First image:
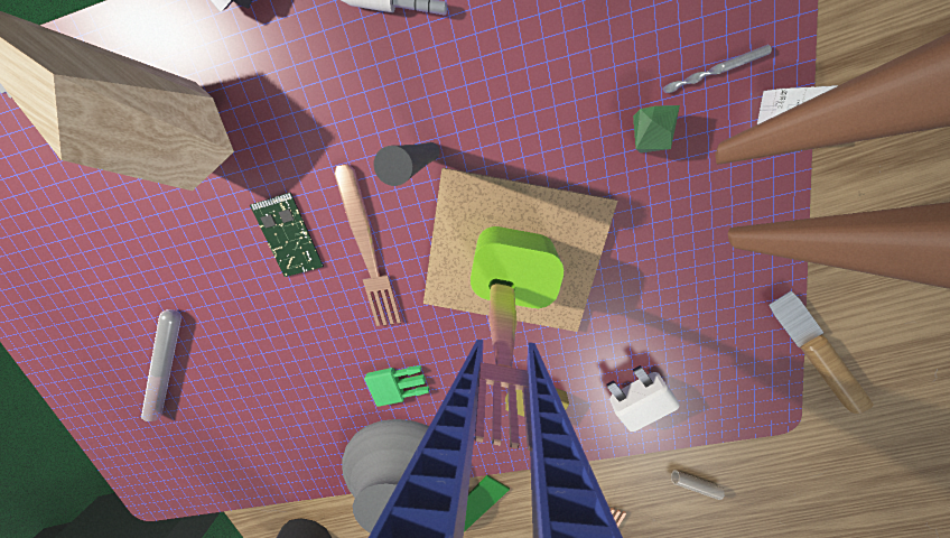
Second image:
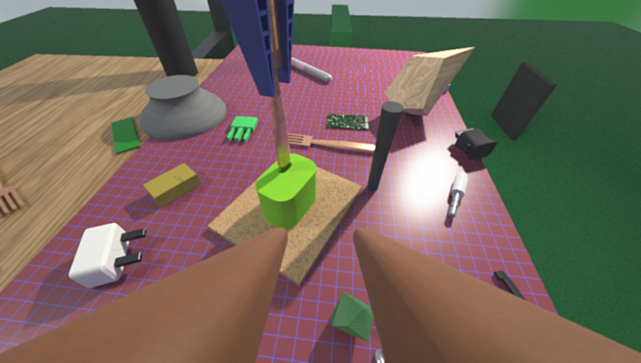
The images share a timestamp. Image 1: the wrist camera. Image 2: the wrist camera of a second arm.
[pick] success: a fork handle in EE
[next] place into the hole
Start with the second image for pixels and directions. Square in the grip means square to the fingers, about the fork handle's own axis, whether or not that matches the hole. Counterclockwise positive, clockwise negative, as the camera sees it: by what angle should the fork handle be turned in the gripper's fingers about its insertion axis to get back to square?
9°
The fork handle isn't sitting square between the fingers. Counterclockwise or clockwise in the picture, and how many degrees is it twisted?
Clockwise, 9°
